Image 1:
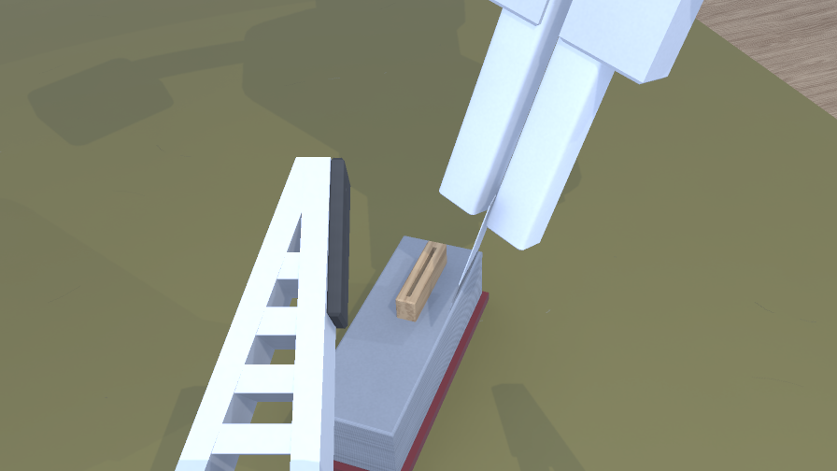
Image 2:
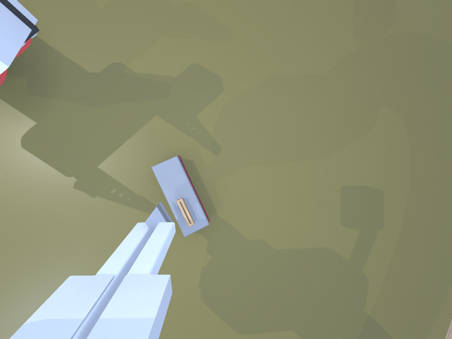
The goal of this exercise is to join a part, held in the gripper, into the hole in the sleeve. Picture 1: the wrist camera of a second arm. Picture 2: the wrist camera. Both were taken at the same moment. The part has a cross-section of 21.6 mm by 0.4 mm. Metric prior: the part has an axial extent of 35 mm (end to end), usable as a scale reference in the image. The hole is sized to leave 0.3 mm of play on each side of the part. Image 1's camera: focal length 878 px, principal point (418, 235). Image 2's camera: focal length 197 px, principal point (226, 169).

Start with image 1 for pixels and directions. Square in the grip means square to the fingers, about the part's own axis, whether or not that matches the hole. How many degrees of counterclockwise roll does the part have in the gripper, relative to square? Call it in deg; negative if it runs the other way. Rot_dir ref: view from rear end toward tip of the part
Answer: 24
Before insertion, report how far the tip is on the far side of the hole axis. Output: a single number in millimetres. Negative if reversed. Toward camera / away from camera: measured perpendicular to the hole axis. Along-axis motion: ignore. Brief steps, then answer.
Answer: Tip at (458, 294), hole at (421, 270)
Gap along the axis ≈ 2.6 mm
Pushed straight in, it lands at (458, 300)
Its miss has a component of 31.6 px closer to the camera
Scale that way ≈ 2.41 px/mm
Offset = 31.6 / 2.41 = 13.1 mm
=> -13.1
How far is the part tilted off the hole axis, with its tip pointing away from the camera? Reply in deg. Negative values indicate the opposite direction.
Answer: -6
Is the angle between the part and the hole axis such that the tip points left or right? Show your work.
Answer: Tip at (458, 294)
30 mm back along its center line: (493, 203)
If it were straight, that would be at (456, 207)
The difference has a component of 37.2 px right
At about 3.94 px/mm, that's 37.2 / 3.94 = 9.4 mm
Its rear end leans asin(9.4 / 30) = 18° that way, so its tip points left
=> left
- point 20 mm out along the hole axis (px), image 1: (419, 215)
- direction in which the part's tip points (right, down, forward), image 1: [-0.28, 0.81, 0.52]
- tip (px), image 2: (166, 211)
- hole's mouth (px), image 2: (185, 212)
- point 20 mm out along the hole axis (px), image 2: (184, 217)
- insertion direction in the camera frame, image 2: [-0.15, 0.02, 0.99]
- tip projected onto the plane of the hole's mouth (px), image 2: (167, 211)
